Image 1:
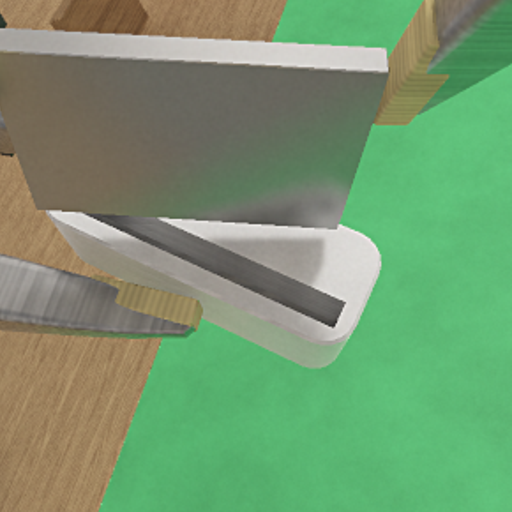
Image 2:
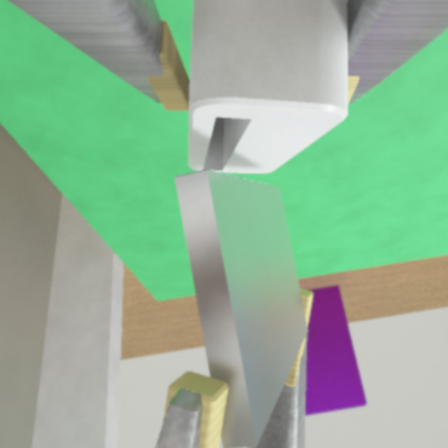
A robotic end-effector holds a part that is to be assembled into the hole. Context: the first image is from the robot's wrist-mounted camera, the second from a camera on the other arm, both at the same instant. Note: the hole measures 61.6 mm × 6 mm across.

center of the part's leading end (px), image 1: (186, 209)
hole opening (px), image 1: (203, 253)
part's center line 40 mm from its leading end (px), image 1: (182, 56)
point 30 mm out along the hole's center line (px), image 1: (190, 192)
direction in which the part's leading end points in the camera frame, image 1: [0.00, 0.53, 0.85]
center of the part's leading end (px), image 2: (242, 183)
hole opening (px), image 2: (220, 151)
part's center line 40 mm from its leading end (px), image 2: (277, 365)
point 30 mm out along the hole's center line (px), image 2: (216, 282)
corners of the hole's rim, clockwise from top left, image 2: (215, 116), (252, 119), (222, 170), (202, 169)
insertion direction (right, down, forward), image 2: [0.02, -1.00, 0.09]
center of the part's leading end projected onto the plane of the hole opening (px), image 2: (243, 148)
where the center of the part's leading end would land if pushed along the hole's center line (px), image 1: (189, 224)

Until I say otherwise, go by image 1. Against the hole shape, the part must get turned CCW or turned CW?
CW

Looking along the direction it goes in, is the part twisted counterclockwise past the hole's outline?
Yes.

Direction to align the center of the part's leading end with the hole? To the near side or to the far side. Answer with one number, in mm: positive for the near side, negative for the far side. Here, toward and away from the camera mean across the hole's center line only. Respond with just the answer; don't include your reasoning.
7

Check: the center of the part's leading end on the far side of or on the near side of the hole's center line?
far side

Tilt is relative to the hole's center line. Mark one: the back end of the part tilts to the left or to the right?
right

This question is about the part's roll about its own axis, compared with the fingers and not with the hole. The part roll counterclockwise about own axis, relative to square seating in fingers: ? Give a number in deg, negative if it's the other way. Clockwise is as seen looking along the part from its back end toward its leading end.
-4

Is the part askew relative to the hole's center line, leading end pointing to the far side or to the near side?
near side

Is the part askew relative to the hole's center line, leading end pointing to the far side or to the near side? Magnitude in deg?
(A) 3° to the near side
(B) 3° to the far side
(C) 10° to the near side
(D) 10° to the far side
C

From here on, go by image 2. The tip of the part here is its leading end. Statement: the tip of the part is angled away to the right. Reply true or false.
false

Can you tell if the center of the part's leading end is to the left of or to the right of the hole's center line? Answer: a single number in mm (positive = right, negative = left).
5

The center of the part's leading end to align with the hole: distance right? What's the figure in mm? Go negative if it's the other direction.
-5
